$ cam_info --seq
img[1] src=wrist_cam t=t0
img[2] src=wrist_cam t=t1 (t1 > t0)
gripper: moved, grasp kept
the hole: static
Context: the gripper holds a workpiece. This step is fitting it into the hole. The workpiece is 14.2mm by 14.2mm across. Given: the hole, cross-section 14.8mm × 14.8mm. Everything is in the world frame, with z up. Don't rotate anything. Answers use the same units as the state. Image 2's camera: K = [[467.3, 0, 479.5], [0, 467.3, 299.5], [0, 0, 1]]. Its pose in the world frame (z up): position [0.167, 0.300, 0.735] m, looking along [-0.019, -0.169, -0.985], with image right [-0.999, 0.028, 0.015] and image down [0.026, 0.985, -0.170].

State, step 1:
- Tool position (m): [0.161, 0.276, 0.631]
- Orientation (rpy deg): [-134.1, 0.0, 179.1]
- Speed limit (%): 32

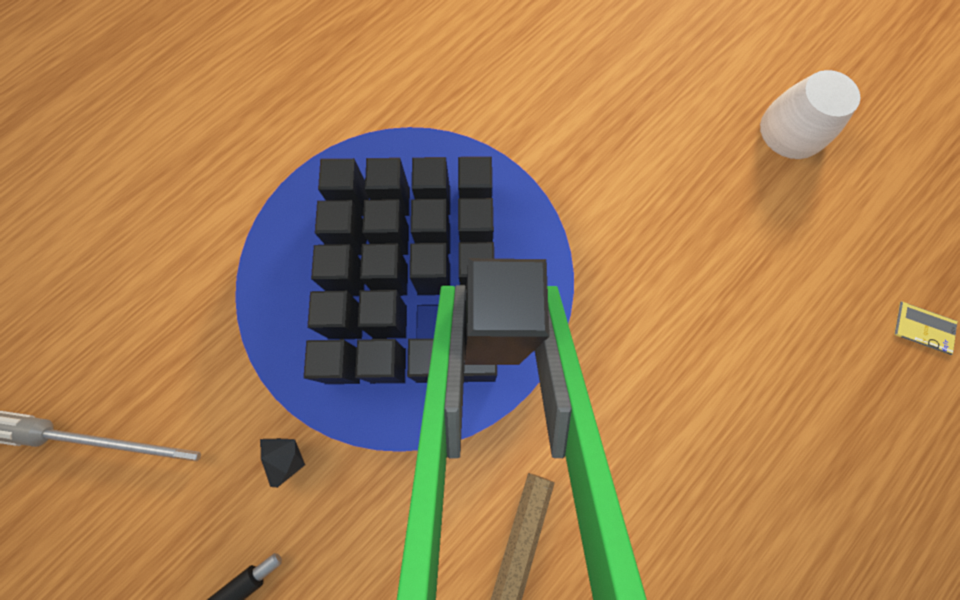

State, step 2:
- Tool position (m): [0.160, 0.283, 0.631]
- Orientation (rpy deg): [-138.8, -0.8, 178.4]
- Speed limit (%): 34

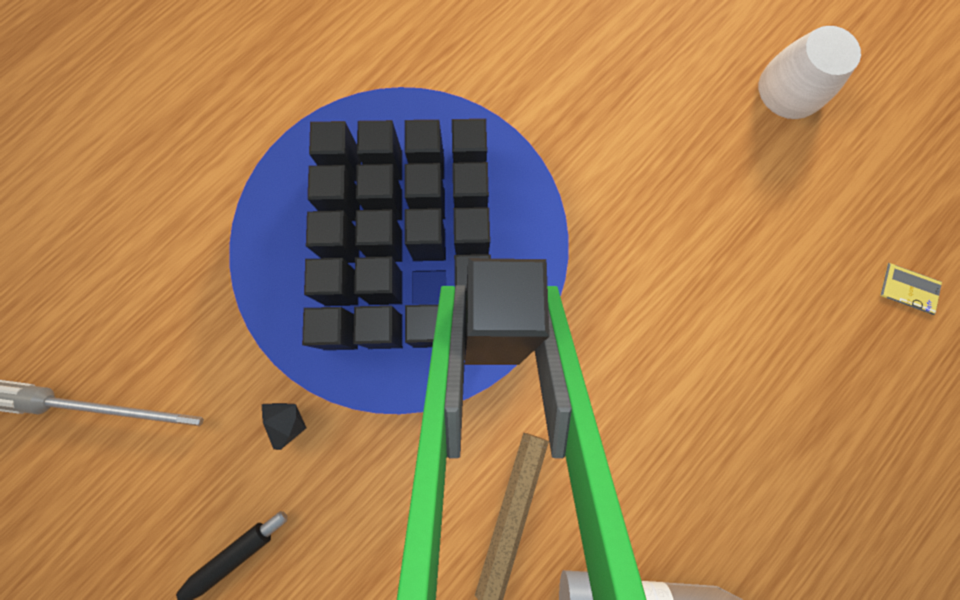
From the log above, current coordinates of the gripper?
[0.160, 0.283, 0.631]
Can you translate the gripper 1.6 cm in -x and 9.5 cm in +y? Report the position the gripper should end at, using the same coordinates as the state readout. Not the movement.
[0.144, 0.378, 0.631]
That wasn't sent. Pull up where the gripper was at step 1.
[0.161, 0.276, 0.631]
